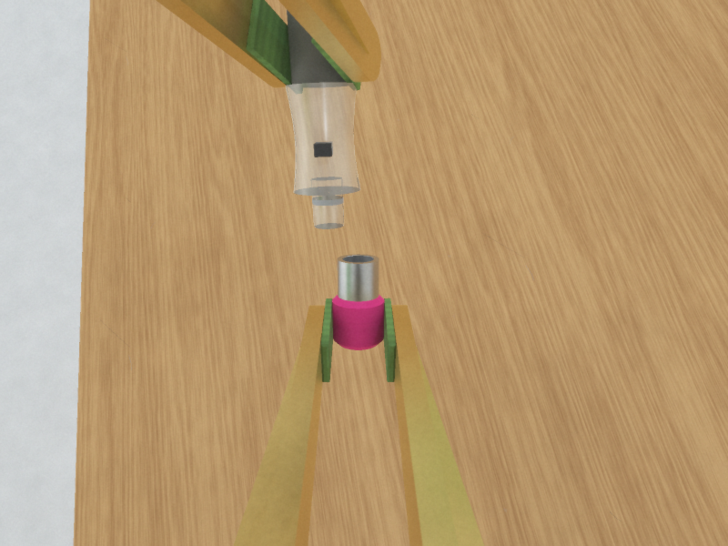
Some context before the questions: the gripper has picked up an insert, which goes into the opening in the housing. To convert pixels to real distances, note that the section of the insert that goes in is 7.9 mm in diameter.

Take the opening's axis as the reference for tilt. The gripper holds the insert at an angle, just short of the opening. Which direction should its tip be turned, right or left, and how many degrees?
Left, 2 degrees

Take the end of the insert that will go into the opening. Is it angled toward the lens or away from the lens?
Away from the lens

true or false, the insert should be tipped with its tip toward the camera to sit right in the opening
true

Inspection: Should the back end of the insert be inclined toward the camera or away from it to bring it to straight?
The back end should be inclined 3° away from the camera.

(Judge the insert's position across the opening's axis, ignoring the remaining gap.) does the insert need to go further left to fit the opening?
no

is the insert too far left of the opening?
yes
